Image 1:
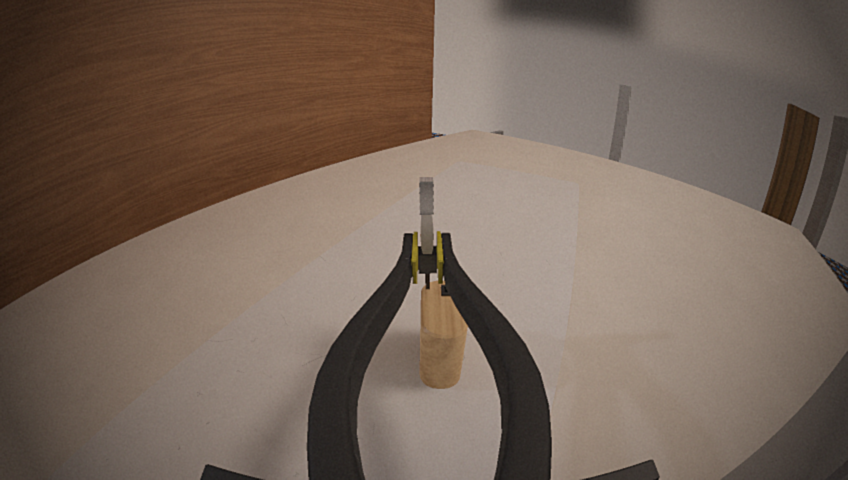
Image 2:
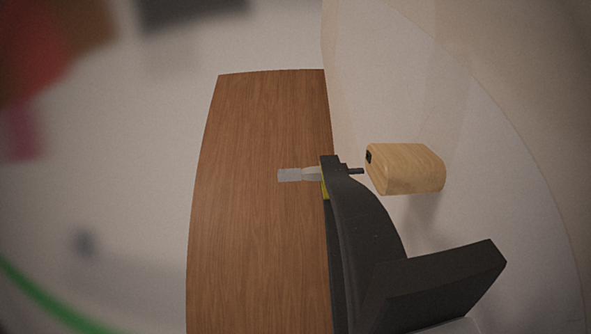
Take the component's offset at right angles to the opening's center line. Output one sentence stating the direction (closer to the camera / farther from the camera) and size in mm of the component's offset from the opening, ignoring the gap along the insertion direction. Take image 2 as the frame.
The component is 4.4 mm farther from the camera.
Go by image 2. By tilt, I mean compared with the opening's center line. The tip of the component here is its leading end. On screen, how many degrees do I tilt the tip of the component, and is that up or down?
2°, down
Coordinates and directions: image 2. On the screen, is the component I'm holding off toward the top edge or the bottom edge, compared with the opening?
bottom
